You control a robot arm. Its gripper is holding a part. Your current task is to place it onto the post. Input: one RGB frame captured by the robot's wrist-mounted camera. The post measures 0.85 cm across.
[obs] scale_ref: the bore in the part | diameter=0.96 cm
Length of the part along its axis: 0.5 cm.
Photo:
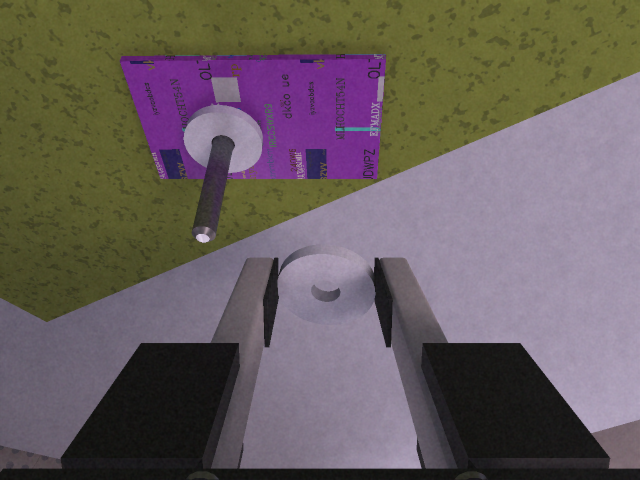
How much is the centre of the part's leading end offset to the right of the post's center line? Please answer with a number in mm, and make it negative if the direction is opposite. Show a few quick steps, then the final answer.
Leading end at [327, 280], post at [202, 238]
Gap along the axis ≈ 17.0 mm
Pushed straight on, it lands at [328, 241]
Its miss has a component of 124.8 px to the right
Scale that way ≈ 2.85 px/mm
Offset = 124.8 / 2.85 = 43.8 mm
Answer: 43.8

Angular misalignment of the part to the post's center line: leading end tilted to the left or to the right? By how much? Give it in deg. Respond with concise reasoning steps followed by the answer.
Leading end at [327, 280]
10 mm back along its center line: [324, 302]
If it were straight, that would be at [326, 306]
The difference has a component of 3.2 px to the left
At about 3.11 px/mm, that's 3.2 / 3.11 = 1.0 mm
Its tail end leans asin(1.0 / 10) = 6° that way, so its leading end points to the right
Answer: 6° right

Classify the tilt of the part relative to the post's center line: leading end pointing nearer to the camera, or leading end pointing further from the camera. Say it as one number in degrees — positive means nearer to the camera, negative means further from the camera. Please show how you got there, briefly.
Leading end at [327, 280]
10 mm back along its center line: [324, 302]
If it were straight, that would be at [326, 306]
The difference has a component of 3.0 px nearer to the camera
At about 1.75 px/mm, that's 3.0 / 1.75 = 1.7 mm
Its tail end leans asin(1.7 / 10) = 10° that way, so its leading end points further from the camera
Answer: -10

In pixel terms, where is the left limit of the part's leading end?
[279, 272]
